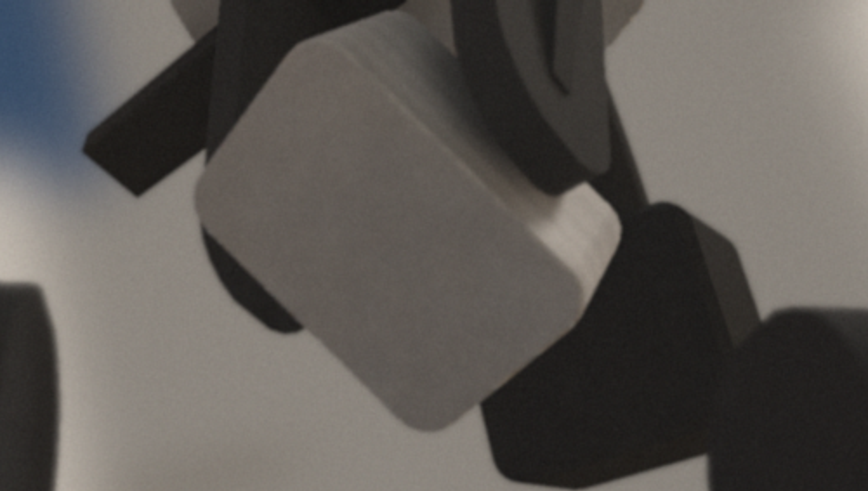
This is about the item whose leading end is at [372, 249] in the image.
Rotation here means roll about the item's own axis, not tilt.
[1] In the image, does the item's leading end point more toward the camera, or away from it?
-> Toward
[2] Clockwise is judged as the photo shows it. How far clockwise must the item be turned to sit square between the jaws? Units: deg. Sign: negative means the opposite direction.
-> 15.8
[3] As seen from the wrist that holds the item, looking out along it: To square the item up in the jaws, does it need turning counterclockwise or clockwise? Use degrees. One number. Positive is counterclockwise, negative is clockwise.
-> 15.8
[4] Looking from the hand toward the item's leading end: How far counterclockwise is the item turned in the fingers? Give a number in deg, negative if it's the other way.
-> -15.8
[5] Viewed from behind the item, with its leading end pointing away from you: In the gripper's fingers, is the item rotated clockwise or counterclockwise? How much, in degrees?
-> Clockwise, 15.8 degrees
